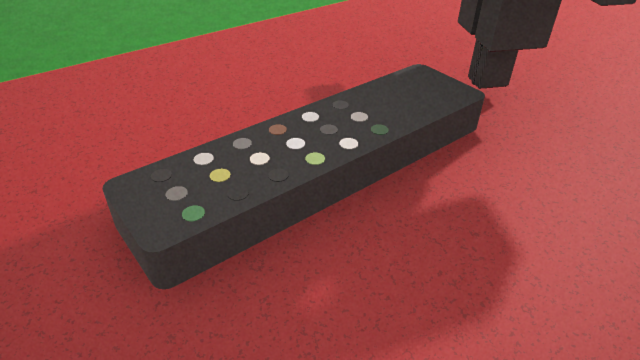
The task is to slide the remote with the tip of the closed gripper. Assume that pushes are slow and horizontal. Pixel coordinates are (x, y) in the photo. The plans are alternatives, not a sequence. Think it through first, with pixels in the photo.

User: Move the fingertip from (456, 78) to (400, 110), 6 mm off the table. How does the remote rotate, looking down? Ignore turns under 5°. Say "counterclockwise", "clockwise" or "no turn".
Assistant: Center of mass: (320, 150)
The line of the push goes through the center of mass.
That leaves almost no lever to turn it.
Answer: no turn

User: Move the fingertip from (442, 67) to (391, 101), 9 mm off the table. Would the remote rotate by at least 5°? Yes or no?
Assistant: Center of mass: (320, 150)
Looking along the push, its line passes 1 mm right of the center of mass.
That leaves almost no lever to turn it.
Answer: No

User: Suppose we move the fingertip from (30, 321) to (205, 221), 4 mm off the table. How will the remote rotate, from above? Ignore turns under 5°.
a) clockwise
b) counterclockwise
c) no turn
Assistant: Center of mass: (320, 150)
Looking along the push, its line passes 1 mm left of the center of mass.
That leaves almost no lever to turn it.
Answer: c
